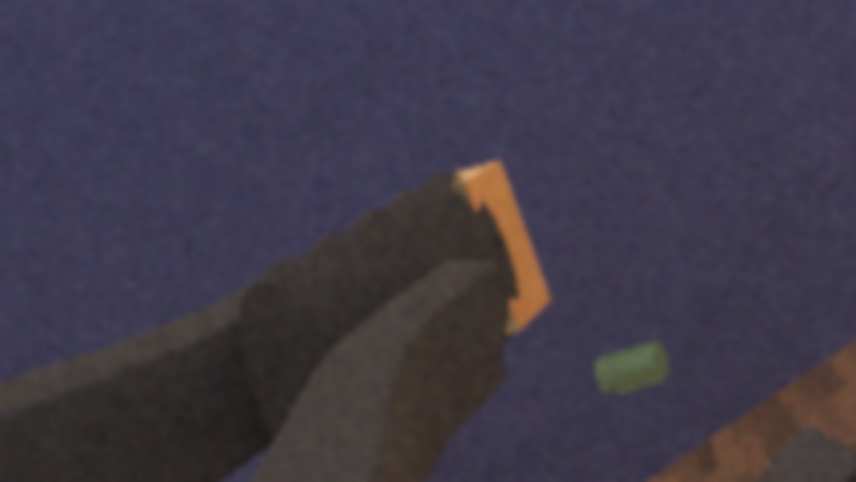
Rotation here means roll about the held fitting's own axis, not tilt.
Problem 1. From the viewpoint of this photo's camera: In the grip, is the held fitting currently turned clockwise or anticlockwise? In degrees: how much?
anticlockwise, 15.9°
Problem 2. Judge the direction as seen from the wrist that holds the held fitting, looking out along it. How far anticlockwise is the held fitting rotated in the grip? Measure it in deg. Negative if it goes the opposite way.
15.9
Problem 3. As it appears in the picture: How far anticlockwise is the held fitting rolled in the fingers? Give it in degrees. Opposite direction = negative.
15.9
